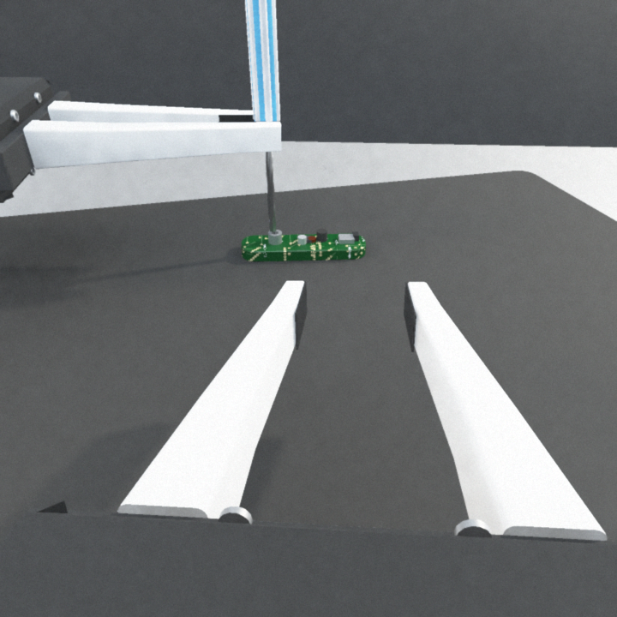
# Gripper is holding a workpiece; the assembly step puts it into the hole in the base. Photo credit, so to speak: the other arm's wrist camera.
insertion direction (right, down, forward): [-0.02, 0.81, 0.58]
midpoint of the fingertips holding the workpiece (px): (278, 130)

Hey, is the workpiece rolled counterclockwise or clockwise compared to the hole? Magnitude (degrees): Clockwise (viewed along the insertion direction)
Hard to tell from this view: somewhere between 31° clockwise and 34° counterclockwise. A closer look or another angle would help.
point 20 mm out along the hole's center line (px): (274, 201)
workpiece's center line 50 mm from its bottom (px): (268, 147)

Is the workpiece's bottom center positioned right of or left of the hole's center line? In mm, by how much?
left, 1 mm

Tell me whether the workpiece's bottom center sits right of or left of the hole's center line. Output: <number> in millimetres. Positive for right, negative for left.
-1

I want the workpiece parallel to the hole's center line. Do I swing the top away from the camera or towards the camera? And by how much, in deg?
0°
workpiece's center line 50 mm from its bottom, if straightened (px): (270, 147)
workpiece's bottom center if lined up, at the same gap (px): (275, 230)
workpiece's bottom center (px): (273, 230)
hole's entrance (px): (275, 232)
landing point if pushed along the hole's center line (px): (273, 232)
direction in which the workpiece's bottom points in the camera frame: [0.01, 0.81, 0.59]
